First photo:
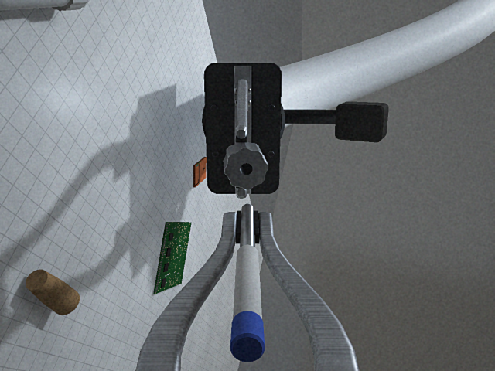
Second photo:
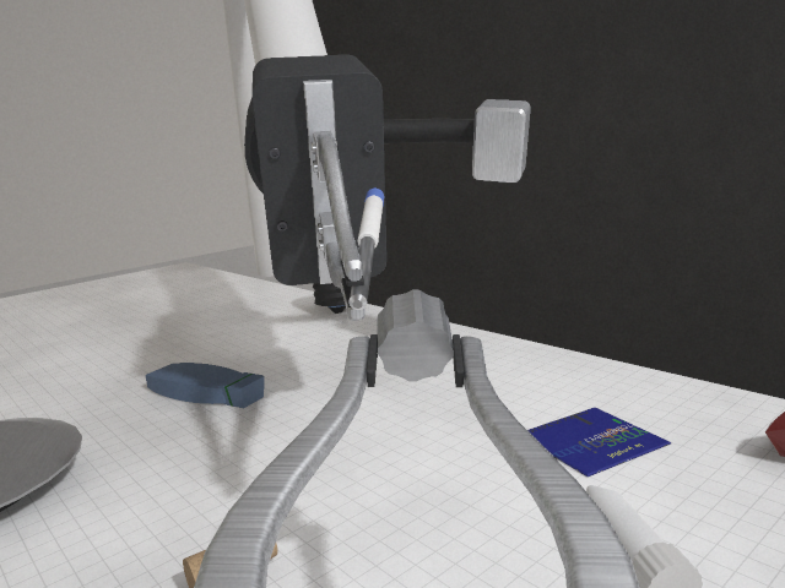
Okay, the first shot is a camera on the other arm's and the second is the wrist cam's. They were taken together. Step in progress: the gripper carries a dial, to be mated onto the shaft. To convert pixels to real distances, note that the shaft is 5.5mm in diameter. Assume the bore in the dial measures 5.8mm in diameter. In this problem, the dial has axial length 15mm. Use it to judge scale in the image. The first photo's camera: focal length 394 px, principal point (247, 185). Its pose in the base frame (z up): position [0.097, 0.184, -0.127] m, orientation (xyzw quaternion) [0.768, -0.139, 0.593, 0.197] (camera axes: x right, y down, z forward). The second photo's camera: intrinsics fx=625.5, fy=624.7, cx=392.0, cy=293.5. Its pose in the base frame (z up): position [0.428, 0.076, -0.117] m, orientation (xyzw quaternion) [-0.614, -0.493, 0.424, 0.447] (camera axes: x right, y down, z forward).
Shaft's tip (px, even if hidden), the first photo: (247, 208)
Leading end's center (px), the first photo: (246, 169)
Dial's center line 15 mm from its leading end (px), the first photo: (243, 160)
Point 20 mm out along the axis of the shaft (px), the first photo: (247, 195)
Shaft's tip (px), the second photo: (357, 304)
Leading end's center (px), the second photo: (412, 319)
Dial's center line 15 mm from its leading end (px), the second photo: (415, 351)
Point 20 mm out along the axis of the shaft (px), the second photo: (351, 340)
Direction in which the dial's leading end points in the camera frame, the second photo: [-0.02, -0.55, 0.83]
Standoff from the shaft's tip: 7.7 mm
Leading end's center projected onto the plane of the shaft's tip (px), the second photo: (412, 305)
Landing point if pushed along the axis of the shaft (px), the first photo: (246, 173)

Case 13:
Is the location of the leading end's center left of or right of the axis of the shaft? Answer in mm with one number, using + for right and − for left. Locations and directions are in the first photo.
-0.6

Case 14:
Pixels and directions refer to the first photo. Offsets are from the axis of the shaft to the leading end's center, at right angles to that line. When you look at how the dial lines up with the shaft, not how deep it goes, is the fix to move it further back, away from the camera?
Yes

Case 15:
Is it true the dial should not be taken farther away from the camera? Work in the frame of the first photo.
No

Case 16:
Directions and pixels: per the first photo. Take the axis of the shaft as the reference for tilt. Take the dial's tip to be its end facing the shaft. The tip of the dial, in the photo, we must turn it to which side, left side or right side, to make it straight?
left

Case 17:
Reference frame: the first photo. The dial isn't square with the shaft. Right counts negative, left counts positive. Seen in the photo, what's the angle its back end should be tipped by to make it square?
-5.1°

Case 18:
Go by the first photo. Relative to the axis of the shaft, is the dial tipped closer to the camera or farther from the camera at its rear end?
Closer

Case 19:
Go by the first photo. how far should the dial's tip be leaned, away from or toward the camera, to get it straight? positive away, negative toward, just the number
-3.1°
